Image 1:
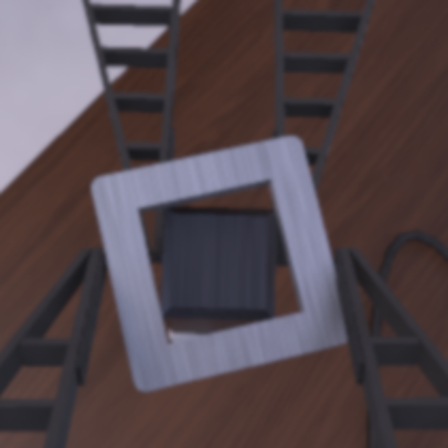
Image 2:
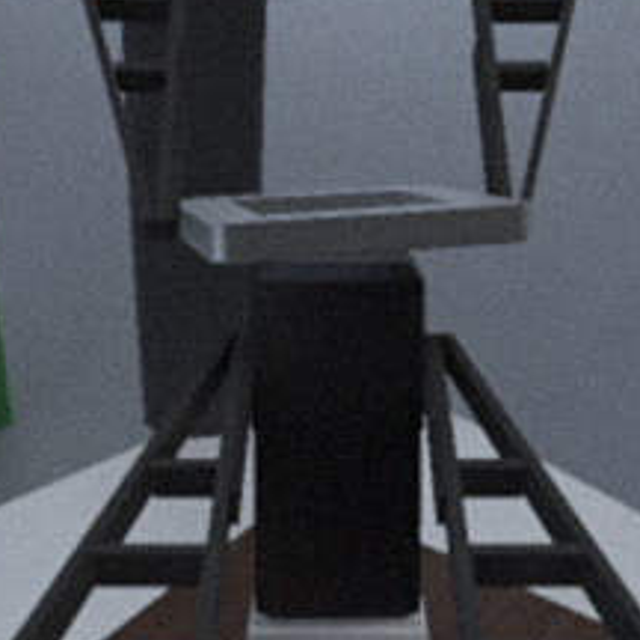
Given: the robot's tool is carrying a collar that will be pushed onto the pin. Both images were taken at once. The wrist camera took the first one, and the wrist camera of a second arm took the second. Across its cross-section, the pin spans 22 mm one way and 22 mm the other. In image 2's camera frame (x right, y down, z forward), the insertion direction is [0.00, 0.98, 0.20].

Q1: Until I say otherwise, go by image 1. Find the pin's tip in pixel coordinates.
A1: (219, 261)
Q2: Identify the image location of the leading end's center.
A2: (219, 263)
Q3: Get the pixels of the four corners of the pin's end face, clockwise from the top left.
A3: (173, 213), (267, 216), (265, 309), (170, 306)
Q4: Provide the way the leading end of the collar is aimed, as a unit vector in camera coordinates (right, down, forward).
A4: [-0.06, 0.16, 0.99]
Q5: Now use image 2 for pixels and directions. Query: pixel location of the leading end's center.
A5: (337, 236)
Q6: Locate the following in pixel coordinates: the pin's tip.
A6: (337, 253)
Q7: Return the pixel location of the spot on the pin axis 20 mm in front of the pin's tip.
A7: (337, 100)
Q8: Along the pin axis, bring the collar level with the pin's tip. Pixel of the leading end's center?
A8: (337, 252)
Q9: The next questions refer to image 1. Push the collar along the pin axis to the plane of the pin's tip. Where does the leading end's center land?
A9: (219, 265)
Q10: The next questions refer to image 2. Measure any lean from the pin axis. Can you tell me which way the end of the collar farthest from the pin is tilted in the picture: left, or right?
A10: Left
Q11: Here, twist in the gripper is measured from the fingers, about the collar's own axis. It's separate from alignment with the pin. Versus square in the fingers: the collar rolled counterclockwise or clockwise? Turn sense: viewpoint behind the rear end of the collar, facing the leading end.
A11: counterclockwise
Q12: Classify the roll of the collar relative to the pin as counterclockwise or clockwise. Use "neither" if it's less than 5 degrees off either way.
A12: counterclockwise
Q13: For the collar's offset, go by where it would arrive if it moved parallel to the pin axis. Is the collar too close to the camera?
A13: No.
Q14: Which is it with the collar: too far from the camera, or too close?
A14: Too far from the camera, 0.8 mm.
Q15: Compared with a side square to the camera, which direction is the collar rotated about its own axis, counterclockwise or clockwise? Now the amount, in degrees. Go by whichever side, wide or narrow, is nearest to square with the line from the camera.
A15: counterclockwise, 15 degrees
